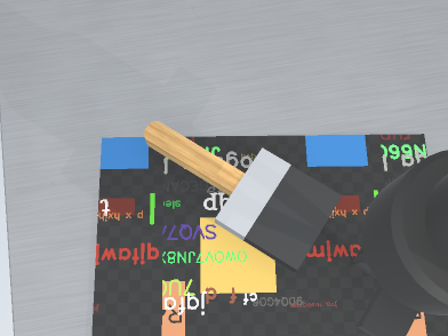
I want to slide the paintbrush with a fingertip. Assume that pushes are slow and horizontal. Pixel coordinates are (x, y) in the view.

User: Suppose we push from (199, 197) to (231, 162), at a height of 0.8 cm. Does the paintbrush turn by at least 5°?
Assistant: Yes.
